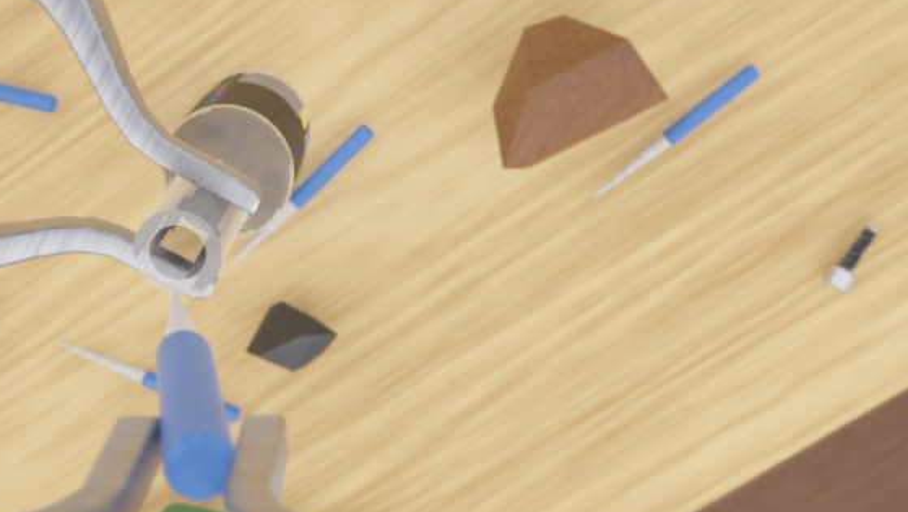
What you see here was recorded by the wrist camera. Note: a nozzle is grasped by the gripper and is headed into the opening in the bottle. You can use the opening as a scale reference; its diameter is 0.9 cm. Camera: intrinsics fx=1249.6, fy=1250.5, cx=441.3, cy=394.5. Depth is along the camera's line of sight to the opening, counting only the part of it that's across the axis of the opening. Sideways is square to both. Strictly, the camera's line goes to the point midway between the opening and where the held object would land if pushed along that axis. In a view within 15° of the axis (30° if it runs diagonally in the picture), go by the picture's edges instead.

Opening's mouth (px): [177, 252]
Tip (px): [175, 294]
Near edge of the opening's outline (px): [191, 229]
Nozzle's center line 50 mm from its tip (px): [188, 383]
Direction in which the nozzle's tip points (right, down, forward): [-0.23, -0.28, 0.93]
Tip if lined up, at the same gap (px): [169, 265]
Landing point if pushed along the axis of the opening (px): [182, 281]
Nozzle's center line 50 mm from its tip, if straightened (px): [101, 427]
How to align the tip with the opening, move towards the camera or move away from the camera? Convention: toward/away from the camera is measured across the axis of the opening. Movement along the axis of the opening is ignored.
Towards
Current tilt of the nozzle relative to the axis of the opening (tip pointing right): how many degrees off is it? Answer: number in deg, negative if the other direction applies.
-7
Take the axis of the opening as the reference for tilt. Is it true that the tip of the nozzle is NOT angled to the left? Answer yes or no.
no
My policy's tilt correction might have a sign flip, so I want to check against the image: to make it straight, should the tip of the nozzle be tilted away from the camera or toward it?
The tip should be tilted toward the camera.
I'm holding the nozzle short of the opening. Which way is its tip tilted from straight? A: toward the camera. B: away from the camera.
B
